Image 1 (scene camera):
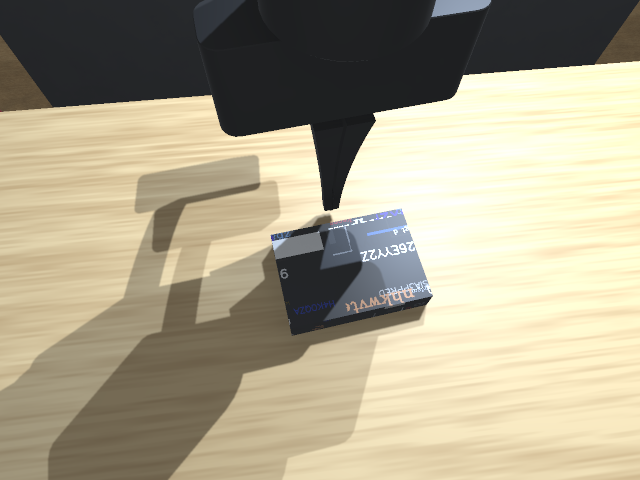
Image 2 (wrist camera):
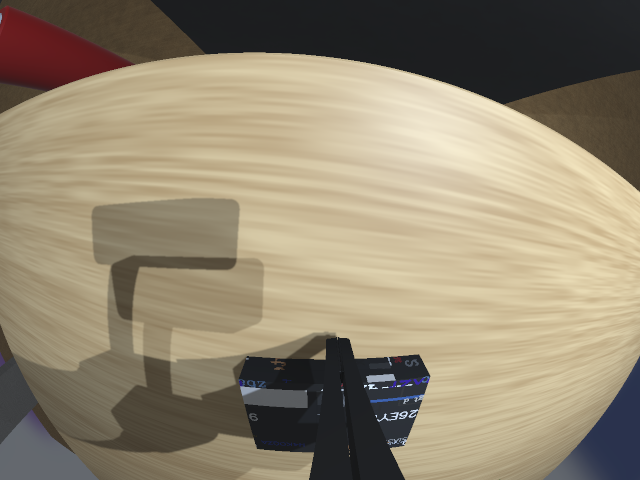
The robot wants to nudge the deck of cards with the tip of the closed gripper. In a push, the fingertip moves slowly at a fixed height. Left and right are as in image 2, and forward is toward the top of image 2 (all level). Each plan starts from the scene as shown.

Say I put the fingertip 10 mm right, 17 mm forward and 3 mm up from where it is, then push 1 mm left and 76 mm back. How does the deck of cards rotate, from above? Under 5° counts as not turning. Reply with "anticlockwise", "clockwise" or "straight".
clockwise

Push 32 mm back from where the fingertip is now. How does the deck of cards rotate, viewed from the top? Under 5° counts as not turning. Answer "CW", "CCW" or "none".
none

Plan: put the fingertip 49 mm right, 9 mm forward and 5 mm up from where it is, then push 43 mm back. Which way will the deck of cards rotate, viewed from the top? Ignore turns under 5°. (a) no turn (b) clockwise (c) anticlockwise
b

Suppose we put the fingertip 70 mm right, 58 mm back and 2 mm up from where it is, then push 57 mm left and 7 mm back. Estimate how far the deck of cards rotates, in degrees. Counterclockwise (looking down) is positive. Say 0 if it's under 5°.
-10

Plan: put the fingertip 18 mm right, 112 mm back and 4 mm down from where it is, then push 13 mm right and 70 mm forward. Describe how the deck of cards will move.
It slides, and turns counterclockwise by about 40° (seen from above).

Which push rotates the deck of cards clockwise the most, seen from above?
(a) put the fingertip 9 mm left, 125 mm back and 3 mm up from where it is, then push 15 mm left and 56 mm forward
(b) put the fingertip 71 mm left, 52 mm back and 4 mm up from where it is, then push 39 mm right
(a)

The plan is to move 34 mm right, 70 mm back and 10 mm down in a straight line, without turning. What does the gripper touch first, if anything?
The deck of cards

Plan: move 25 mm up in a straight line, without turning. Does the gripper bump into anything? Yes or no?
No
